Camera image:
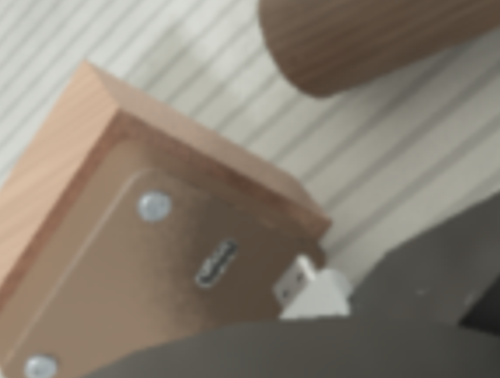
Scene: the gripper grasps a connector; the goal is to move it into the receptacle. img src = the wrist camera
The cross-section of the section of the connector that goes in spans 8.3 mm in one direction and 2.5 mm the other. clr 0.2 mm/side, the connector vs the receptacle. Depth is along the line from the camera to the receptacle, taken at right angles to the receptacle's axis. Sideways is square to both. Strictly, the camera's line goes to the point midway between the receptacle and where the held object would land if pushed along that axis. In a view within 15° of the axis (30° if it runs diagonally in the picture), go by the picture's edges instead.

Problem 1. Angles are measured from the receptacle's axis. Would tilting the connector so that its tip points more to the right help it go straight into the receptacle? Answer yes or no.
no

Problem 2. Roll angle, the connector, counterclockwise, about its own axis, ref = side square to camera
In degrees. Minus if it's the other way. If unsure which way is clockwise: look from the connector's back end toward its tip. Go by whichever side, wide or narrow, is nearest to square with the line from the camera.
28.0

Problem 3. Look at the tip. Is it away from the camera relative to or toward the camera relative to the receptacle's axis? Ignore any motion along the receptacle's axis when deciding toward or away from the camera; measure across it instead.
away

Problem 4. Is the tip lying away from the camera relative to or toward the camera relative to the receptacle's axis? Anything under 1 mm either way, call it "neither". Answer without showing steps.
away

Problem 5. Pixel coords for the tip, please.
(291, 274)

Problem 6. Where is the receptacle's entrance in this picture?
(217, 263)

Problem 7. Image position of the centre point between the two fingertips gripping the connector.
(342, 364)

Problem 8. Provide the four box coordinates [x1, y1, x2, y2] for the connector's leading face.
[272, 255, 309, 292]

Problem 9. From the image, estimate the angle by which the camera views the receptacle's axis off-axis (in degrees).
41.3 degrees

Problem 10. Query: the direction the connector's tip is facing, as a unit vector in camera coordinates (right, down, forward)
[-0.39, -0.69, 0.61]

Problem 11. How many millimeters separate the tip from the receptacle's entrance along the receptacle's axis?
7.8 mm

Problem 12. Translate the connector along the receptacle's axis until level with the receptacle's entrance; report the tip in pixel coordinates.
(271, 248)
